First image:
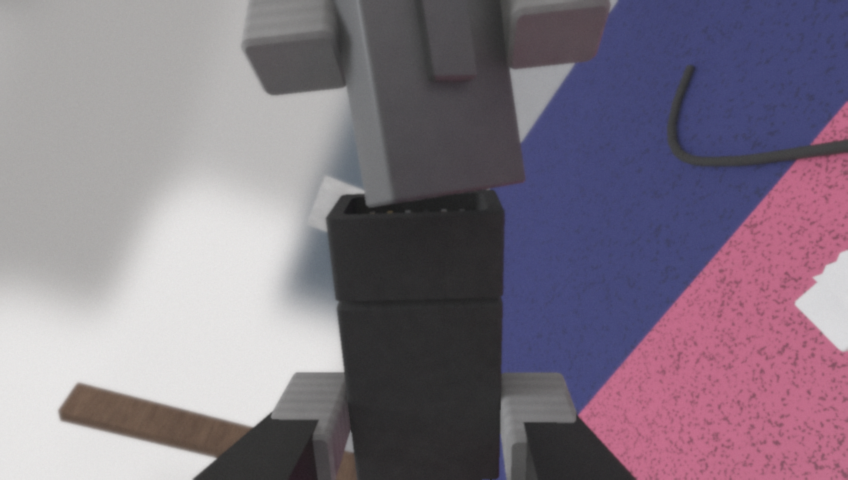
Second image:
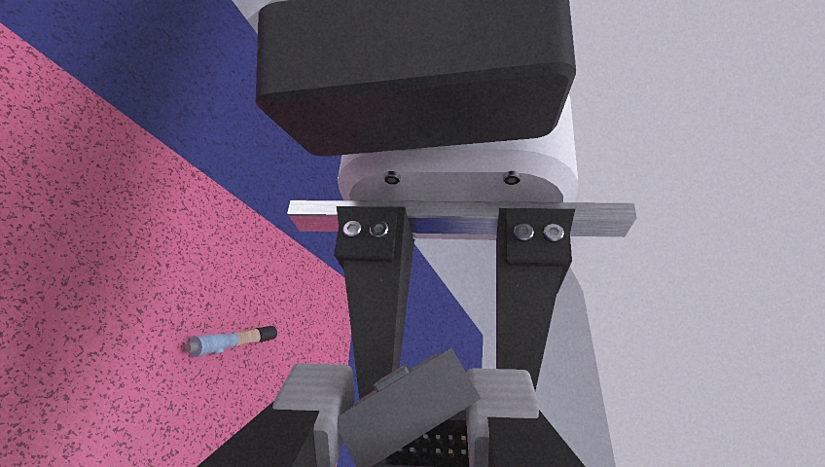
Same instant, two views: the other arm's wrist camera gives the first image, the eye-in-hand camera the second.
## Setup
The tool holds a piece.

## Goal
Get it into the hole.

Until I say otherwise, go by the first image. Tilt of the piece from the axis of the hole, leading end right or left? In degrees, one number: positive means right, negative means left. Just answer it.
+7

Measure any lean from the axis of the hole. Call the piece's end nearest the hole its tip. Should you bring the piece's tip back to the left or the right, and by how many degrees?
The left, 7°

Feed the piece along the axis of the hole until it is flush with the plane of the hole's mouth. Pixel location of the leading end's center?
[449, 222]

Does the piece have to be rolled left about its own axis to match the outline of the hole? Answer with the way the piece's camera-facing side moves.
yes

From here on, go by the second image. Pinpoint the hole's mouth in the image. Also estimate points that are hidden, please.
[430, 442]

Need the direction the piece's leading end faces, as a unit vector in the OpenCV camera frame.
[0.00, 0.25, 0.97]

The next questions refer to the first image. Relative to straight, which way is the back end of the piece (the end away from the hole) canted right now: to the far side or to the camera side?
Far side

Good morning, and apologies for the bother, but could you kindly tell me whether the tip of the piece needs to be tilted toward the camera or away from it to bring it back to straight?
Away

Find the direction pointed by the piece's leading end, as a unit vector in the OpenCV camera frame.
[0.16, 0.98, 0.07]

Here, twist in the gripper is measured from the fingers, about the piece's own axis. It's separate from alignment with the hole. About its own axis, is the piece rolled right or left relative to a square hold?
right

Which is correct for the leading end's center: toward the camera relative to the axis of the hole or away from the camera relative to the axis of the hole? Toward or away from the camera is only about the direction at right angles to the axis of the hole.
toward

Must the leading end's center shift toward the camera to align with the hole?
no

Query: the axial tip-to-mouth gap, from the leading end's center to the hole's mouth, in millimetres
3.4 mm

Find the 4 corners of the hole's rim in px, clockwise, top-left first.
[352, 197], [482, 192], [489, 210], [341, 214]

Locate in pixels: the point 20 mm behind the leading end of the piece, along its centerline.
[420, 19]

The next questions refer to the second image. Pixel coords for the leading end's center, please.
[409, 392]

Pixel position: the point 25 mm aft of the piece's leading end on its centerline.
[407, 407]

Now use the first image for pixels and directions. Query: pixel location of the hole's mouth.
[416, 203]

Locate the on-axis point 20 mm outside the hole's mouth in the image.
[408, 43]

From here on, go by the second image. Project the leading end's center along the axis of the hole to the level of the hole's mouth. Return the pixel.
[411, 396]

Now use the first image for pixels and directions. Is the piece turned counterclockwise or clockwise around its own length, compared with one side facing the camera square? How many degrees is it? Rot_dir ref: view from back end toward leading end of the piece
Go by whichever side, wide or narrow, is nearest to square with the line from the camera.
counterclockwise, 32°

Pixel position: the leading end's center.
[448, 194]

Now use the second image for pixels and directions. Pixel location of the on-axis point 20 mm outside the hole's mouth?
[419, 426]

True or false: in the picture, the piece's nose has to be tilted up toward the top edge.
False

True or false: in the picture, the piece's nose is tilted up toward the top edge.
True
